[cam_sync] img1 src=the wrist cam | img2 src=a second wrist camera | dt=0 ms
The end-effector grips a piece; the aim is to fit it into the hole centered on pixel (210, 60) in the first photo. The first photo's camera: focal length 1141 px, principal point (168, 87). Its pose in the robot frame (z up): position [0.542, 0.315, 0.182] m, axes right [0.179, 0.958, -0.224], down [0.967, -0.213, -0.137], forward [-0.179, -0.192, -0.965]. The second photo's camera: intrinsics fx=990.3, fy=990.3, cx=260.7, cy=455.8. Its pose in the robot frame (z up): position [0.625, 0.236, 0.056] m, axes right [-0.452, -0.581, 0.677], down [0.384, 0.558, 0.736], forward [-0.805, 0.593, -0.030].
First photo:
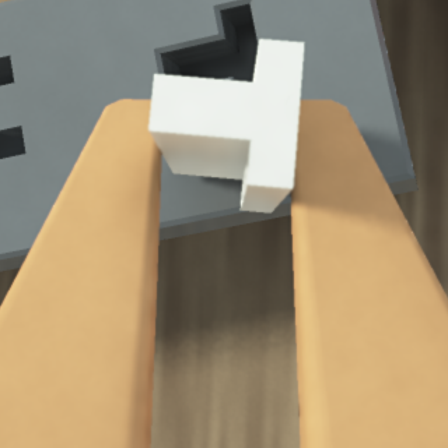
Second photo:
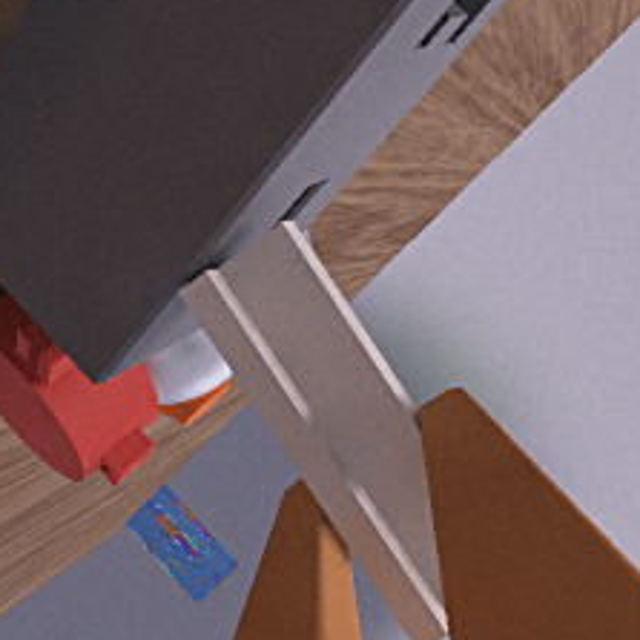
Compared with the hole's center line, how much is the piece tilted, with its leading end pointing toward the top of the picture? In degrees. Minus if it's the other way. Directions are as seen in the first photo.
-0.8
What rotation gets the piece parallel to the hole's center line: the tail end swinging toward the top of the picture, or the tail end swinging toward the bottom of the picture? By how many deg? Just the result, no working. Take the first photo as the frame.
down, 0.8°
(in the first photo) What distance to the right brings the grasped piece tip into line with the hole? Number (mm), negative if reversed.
-2.2
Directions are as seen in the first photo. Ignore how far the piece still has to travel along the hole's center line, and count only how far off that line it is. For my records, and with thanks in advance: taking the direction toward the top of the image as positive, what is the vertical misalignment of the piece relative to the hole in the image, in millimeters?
-13.5 mm
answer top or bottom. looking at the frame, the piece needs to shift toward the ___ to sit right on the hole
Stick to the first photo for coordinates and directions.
top
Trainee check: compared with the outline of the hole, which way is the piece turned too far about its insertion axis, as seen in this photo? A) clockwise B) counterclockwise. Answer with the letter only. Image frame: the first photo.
A
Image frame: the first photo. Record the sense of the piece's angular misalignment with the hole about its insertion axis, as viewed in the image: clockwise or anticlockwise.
clockwise
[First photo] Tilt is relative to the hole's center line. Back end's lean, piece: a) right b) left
a
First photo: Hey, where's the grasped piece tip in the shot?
(224, 158)
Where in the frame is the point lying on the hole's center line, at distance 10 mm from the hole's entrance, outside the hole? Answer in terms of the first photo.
(195, 48)
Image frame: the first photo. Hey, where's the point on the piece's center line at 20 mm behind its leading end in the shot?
(224, 142)
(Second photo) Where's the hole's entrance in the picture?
(282, 224)
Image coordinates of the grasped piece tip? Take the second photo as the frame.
(241, 254)
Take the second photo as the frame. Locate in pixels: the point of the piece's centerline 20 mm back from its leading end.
(337, 399)
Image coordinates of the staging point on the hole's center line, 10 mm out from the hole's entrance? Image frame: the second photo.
(336, 282)
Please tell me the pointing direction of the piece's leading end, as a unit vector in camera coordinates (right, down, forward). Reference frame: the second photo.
[-0.56, -0.83, -0.06]
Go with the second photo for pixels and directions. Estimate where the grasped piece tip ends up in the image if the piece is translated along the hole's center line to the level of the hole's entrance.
(232, 245)
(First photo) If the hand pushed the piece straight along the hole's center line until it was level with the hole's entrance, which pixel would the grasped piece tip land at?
(226, 159)
